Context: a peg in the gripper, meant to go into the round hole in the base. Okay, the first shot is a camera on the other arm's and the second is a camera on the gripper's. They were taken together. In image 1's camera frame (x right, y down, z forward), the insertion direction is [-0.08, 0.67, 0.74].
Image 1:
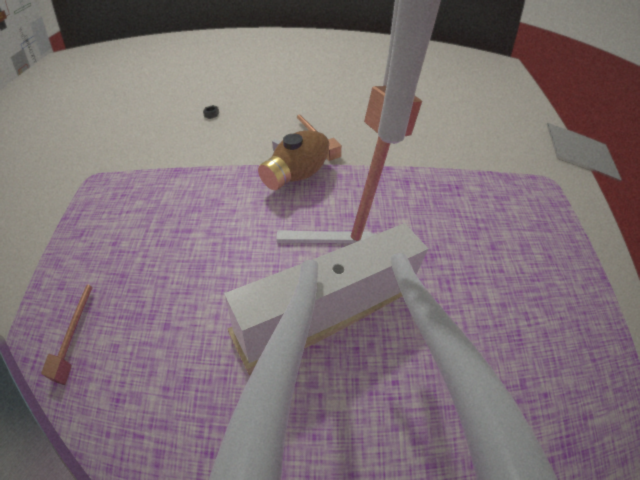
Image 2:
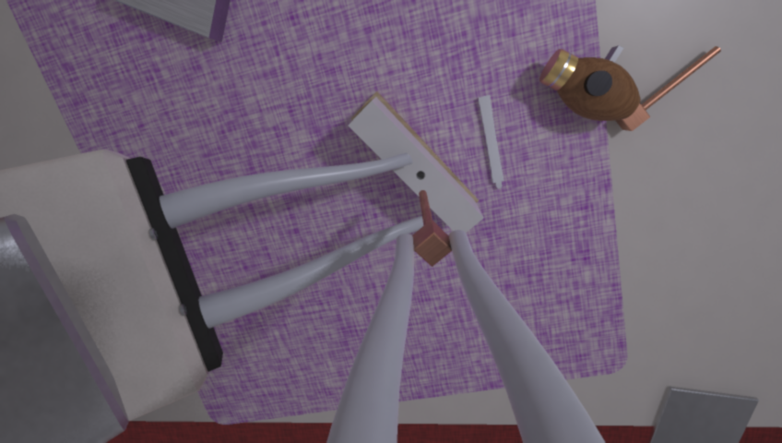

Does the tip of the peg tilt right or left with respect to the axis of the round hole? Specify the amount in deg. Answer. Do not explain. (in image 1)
left, 3°
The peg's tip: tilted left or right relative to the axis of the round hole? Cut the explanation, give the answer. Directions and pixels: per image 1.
left
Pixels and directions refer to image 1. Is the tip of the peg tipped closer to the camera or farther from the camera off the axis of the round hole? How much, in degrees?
closer, 1°
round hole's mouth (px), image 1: (338, 268)
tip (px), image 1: (355, 236)
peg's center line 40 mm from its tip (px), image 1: (381, 150)
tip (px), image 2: (422, 193)
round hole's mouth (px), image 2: (420, 175)
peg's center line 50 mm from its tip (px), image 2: (430, 238)
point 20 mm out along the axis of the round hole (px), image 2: (421, 185)
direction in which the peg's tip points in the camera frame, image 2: [0.00, -0.41, 0.91]
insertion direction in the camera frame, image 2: [0.03, -0.36, 0.93]
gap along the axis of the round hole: 21.2 mm
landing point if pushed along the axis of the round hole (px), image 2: (421, 182)
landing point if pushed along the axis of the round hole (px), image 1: (348, 270)
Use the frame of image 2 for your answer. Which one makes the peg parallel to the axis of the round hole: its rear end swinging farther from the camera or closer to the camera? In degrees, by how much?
closer, 3°
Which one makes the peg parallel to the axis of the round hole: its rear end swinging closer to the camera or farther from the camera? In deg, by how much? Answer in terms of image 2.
closer, 3°
